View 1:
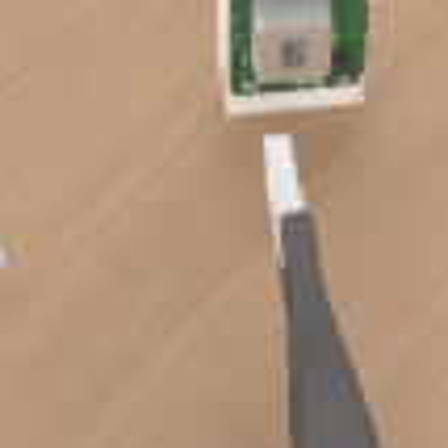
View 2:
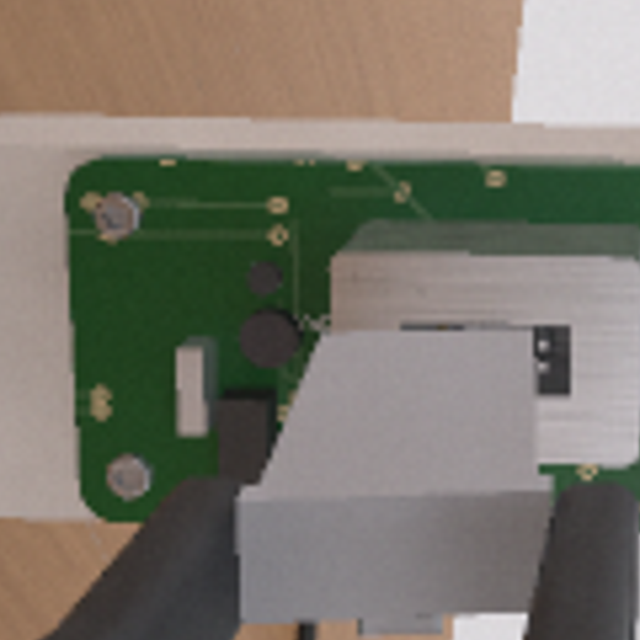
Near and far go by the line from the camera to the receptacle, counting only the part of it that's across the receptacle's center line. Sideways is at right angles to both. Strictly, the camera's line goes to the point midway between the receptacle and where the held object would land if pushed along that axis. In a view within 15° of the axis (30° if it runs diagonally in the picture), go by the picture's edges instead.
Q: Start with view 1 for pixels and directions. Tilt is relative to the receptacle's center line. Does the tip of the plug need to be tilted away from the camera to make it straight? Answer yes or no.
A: no
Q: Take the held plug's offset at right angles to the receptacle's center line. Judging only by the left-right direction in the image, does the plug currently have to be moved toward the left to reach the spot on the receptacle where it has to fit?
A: No
